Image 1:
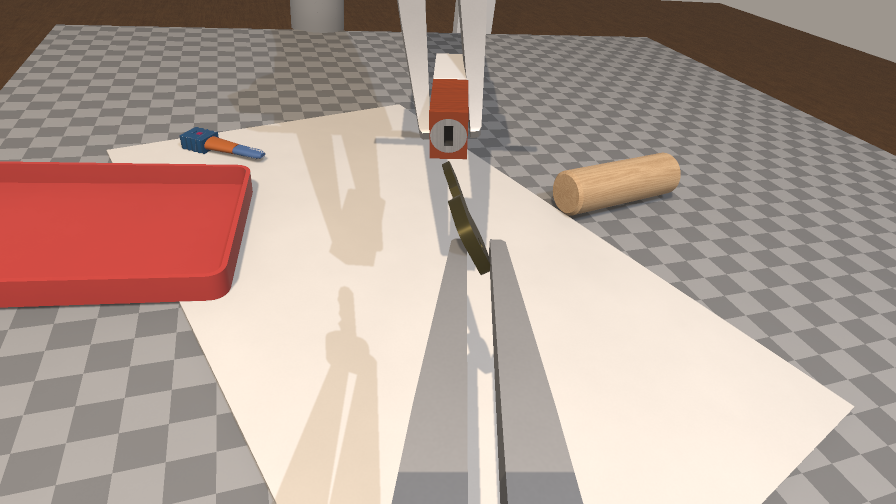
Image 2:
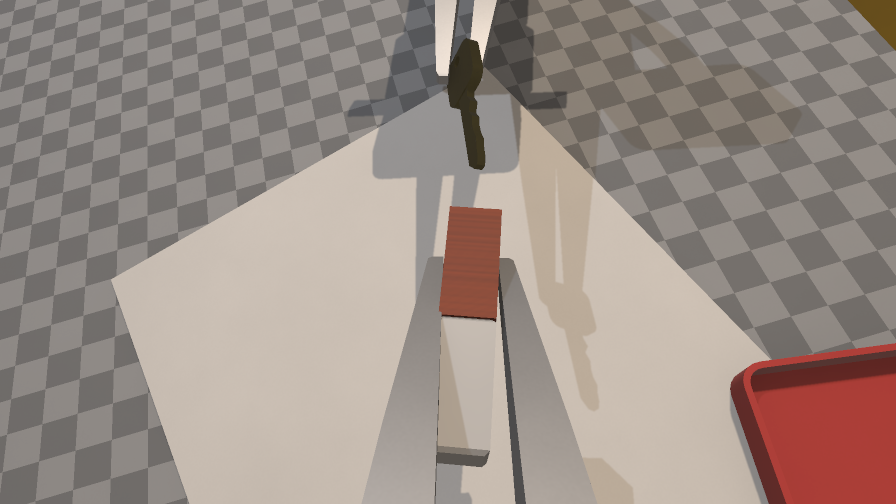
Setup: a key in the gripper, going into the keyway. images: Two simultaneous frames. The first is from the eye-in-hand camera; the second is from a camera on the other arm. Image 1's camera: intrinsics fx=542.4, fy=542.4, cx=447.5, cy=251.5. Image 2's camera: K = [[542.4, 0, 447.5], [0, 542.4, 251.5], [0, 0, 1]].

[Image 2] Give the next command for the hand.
Swing the key's rear end 11 degrees to the right, pivoting on its tip. Twist it 24 degrees clockwise, as seen from its rear end. Then guide it straight in.
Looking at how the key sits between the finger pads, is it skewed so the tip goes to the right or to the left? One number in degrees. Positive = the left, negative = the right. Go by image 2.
-11
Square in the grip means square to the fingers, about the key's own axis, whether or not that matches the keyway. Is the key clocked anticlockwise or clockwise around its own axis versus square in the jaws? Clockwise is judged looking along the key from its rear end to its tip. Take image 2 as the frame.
anticlockwise
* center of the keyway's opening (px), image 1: (448, 136)
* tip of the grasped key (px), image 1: (446, 165)
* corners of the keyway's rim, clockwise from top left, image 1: (443, 125), (453, 126), (452, 146), (443, 145)
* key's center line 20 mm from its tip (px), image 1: (458, 197)
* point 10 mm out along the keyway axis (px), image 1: (447, 149)
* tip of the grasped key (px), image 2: (479, 167)
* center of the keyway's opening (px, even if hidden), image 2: (475, 226)
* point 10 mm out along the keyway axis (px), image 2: (477, 196)
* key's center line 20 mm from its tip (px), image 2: (471, 117)
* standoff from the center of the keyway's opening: 0.0207 m
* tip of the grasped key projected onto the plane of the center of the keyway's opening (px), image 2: (475, 226)
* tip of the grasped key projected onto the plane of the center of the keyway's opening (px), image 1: (448, 136)
